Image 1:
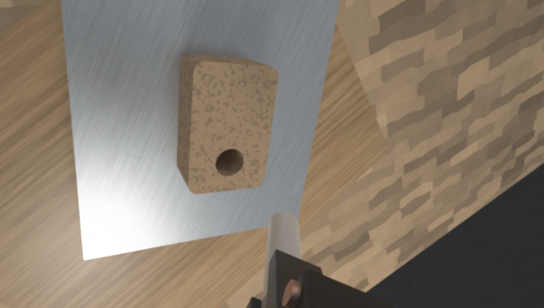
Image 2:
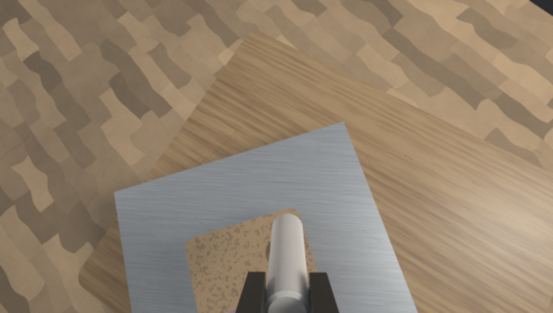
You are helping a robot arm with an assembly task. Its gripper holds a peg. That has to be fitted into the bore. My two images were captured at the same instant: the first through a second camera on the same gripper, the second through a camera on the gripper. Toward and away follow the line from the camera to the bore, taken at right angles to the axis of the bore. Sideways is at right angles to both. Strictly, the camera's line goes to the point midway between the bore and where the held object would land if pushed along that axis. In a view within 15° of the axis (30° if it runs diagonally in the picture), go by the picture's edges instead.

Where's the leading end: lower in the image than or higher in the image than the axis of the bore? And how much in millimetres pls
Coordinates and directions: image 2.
Higher, 11.2 mm

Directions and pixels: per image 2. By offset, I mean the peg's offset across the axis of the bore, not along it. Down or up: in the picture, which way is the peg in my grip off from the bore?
up

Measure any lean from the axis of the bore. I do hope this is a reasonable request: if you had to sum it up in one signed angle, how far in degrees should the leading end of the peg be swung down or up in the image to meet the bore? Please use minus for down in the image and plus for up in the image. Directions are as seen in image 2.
-31°

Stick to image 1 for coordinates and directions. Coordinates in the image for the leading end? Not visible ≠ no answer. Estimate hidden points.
(283, 223)

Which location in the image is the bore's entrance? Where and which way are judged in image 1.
(230, 162)

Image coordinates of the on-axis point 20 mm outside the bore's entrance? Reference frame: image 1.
(244, 179)

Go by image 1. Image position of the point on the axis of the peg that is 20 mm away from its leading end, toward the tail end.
(283, 248)

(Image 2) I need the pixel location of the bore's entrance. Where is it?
(279, 252)

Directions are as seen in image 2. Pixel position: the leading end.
(287, 226)

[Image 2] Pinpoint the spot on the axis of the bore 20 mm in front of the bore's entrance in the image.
(276, 252)

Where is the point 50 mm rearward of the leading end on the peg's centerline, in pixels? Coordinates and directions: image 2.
(287, 305)

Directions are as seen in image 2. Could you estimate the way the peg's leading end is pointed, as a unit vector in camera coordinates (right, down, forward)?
[0.03, -0.25, 0.97]

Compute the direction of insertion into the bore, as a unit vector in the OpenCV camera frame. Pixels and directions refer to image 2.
[0.08, 0.28, 0.96]

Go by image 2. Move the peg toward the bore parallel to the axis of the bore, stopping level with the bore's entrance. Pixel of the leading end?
(291, 232)

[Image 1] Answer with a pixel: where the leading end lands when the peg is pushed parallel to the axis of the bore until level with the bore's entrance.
(243, 177)

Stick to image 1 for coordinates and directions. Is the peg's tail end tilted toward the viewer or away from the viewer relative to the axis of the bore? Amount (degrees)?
Toward, 26°

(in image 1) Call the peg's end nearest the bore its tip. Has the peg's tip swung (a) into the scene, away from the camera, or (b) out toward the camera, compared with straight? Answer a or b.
a
